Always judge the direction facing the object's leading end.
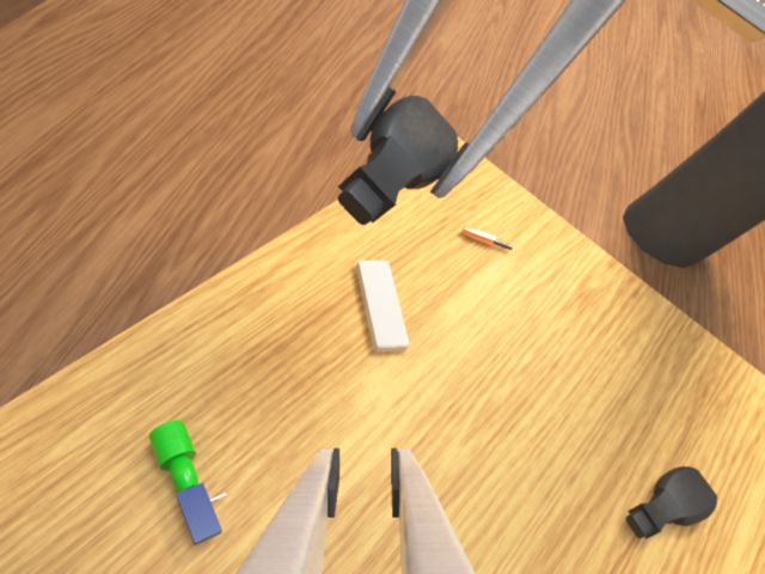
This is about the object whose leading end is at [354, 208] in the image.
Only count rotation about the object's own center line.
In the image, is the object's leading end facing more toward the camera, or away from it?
Toward

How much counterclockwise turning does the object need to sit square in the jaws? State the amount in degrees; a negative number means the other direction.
+15
